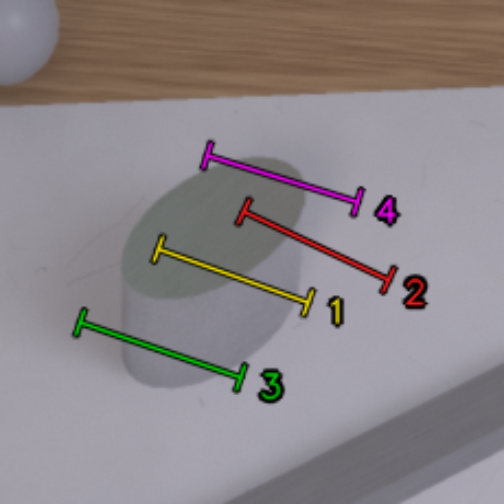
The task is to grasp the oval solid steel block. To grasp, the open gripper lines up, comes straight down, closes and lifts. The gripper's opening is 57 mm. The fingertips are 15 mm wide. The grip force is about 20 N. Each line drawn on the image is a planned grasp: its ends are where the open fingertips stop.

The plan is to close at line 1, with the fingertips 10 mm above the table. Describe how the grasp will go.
It's held firmly, and lifts cleanly.
